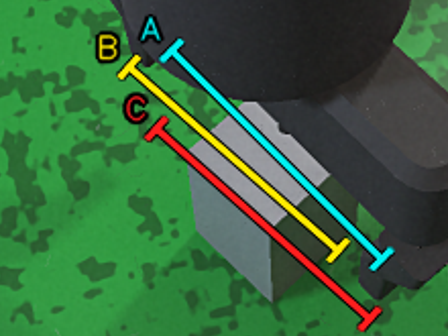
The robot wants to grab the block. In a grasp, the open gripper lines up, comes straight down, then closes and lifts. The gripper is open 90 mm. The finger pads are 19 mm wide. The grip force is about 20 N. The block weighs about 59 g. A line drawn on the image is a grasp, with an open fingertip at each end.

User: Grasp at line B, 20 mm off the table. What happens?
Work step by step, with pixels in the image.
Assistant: Open fingertips: (129, 67) and (338, 250)
Way in: clear.
The fingers overlap it by 34 mm from their tips.
Width at the pads: 33 mm
Once gripped, the pads press on it head-on.
Weight: about 59 g
Center of mass: (275, 190), 1 mm horizontally from the middle of where it's gripped
The pads can hold that.
Answer: It's held firmly, and lifts cleanly.
